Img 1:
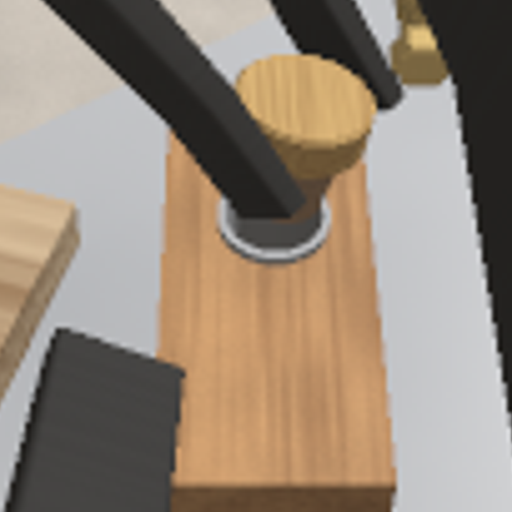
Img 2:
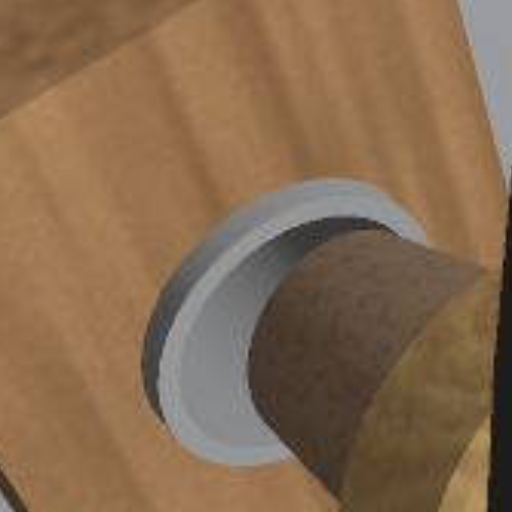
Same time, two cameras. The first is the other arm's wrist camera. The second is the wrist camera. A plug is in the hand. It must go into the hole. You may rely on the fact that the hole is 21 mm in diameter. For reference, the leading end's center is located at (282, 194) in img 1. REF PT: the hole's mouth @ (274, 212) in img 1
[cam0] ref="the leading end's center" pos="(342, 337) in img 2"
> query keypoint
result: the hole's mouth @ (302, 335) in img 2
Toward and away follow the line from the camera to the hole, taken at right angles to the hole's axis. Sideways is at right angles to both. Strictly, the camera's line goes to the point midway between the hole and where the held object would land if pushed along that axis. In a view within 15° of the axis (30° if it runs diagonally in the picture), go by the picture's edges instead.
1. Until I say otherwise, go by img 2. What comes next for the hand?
Swing the plug's back end 8.9 deg left and 3.9 deg away from the camera, pivoting on its leading end. Shift the plug 2.0 mm left and 1.3 mm away from the camera. Then guide it straight in.
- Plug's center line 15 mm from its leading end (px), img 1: (294, 142)
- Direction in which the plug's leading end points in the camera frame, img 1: [-0.15, 0.79, 0.60]
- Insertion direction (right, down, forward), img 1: [-0.01, 0.73, 0.69]
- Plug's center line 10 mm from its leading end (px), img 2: (428, 393)
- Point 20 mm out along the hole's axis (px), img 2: (452, 492)
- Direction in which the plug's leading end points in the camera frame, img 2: [-0.67, -0.39, 0.63]
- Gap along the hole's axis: 4.0 mm
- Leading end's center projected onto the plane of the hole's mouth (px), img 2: (314, 308)
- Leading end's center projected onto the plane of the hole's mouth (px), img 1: (281, 206)
